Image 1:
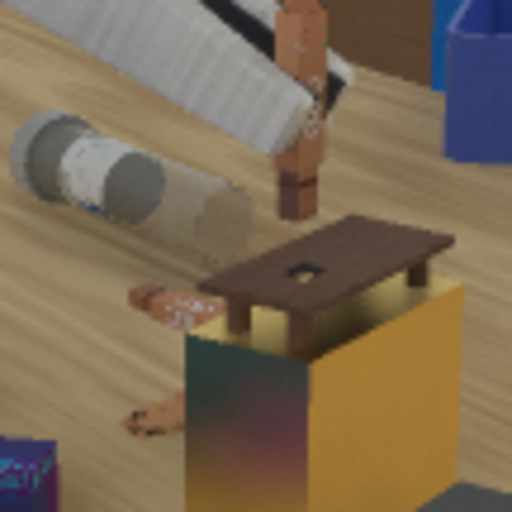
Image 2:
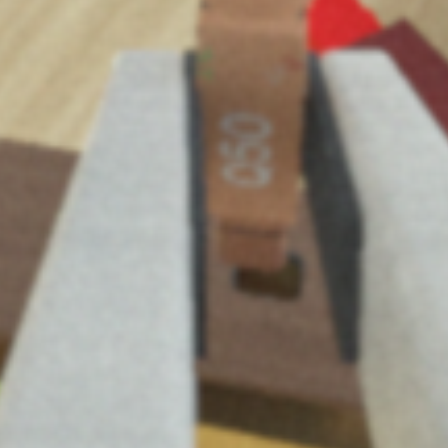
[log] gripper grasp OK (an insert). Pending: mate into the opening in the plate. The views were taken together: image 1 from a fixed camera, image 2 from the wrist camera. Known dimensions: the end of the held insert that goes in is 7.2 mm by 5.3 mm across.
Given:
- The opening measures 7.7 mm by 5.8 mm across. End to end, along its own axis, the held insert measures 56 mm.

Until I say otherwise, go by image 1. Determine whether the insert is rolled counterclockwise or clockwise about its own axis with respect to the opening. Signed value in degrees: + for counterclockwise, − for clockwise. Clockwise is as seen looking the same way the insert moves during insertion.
2

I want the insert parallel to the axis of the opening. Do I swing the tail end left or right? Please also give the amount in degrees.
0 degrees

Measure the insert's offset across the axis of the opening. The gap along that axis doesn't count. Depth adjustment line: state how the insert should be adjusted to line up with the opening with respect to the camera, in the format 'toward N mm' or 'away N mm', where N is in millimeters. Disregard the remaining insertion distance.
toward 3.1 mm

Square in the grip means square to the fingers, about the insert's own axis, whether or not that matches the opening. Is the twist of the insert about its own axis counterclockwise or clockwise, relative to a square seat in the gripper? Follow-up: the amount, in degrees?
9 degrees clockwise
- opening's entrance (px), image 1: (303, 271)
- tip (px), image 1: (297, 216)
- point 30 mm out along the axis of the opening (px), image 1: (306, 117)
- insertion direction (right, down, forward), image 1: [-0.05, 0.96, 0.28]
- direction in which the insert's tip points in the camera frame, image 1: [-0.05, 0.97, 0.25]
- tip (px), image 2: (251, 246)
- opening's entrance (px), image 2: (268, 272)
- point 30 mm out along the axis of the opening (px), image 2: (278, 113)
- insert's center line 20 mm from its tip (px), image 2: (252, 137)
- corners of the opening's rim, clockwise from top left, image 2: (238, 244), (304, 256), (298, 302), (231, 289)
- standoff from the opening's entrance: 9.8 mm
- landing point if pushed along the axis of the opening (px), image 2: (249, 293)
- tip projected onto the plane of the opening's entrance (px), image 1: (296, 265)

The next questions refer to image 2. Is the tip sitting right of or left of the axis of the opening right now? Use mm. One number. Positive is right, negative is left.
-2.0

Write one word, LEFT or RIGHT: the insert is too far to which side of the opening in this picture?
LEFT

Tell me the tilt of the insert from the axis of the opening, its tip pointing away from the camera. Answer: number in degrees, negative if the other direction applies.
0
